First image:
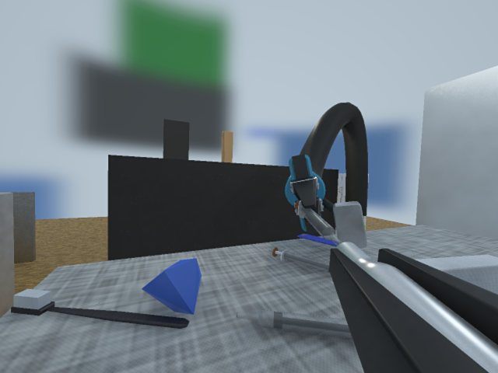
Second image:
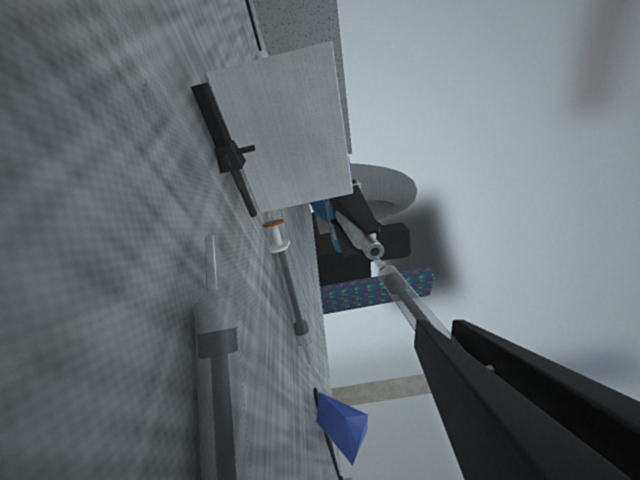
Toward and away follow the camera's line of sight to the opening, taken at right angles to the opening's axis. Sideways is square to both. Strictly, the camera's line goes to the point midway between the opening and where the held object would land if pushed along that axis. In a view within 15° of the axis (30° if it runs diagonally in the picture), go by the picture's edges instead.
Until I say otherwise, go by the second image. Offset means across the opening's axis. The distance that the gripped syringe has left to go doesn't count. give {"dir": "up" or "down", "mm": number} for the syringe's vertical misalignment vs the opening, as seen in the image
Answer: {"dir": "up", "mm": 8.1}

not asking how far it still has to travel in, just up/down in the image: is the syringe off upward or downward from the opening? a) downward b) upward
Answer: b

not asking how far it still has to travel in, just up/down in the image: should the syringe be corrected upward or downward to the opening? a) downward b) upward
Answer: a

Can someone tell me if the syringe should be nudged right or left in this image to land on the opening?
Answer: It should be nudged right.

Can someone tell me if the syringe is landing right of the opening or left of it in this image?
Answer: It's landing left of it.

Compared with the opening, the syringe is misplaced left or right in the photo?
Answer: Left
